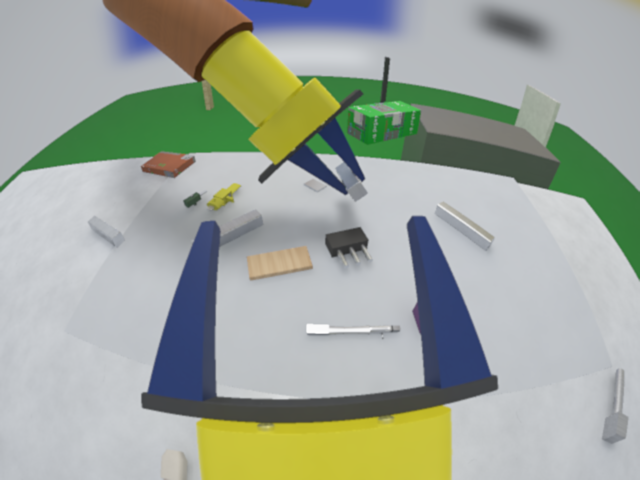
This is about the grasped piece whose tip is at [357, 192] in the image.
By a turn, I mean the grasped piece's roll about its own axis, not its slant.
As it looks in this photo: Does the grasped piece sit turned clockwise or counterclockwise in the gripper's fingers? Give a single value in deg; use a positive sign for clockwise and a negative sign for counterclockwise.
+6
